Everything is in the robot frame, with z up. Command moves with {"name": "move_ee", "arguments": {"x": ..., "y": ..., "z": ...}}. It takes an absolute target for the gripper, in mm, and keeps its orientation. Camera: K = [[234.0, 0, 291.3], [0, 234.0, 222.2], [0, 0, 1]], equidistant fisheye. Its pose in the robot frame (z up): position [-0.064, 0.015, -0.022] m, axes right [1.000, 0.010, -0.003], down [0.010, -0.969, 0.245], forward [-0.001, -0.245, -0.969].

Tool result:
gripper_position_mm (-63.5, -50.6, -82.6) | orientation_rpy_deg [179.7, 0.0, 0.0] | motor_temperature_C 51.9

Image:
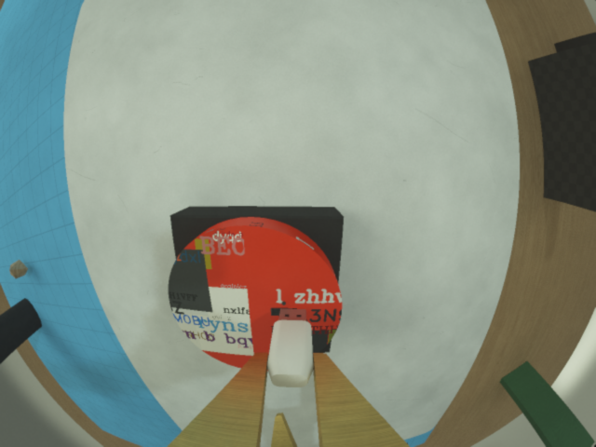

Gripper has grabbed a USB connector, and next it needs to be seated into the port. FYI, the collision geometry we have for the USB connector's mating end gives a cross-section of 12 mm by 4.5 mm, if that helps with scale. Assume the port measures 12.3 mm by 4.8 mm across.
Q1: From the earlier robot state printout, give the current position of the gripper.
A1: (-63.5, -50.6, -82.6)
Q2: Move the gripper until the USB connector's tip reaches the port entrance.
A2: {"name": "move_ee", "arguments": {"x": -67.9, "y": -50.8, "z": -83.1}}
